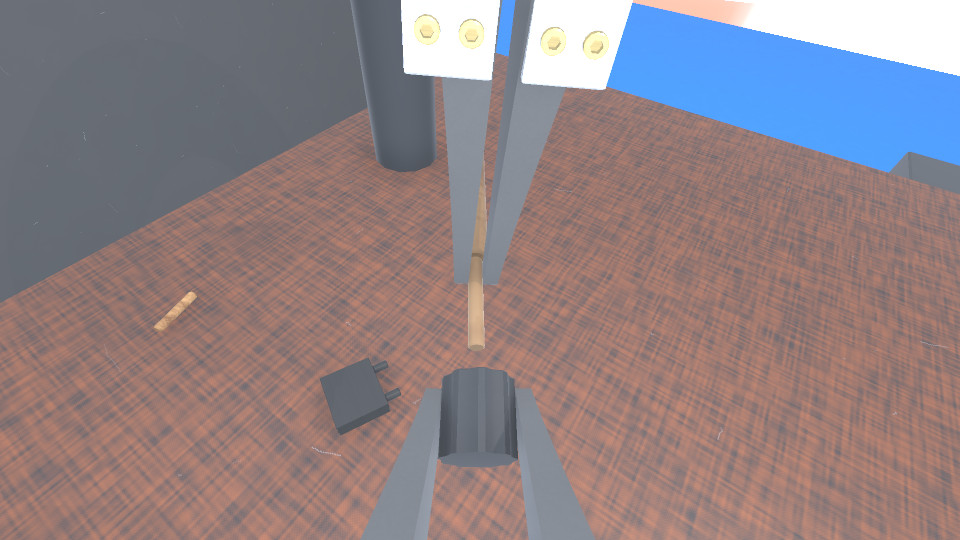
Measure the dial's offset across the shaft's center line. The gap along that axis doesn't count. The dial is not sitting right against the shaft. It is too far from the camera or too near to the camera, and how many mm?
Too far from the camera, by 2.9 mm.
